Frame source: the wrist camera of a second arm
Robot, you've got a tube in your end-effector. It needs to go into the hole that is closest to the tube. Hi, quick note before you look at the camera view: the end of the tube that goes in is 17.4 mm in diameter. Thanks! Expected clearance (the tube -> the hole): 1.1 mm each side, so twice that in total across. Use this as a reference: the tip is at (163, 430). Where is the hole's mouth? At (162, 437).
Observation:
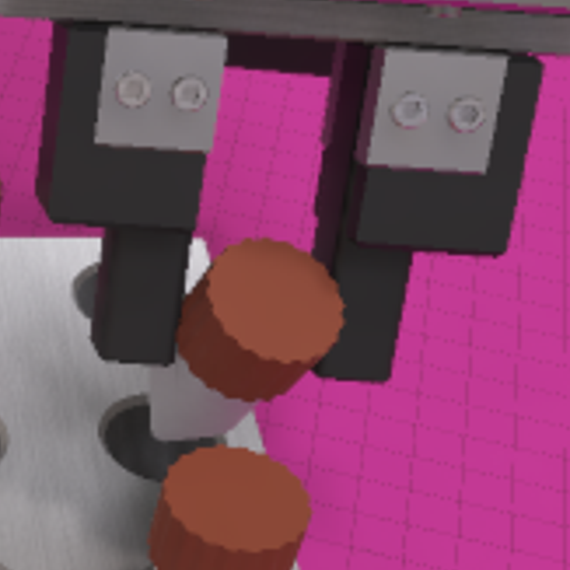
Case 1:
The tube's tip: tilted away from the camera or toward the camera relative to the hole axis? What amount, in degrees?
16° away
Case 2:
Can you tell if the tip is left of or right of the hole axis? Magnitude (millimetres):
0 mm
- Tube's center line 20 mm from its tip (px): (208, 377)
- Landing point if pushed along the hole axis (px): (161, 434)
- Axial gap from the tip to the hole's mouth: 1 mm
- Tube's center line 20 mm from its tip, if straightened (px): (185, 343)
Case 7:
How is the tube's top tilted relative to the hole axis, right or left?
Right
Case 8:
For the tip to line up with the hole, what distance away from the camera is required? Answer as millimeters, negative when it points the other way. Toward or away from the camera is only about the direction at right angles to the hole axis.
-1
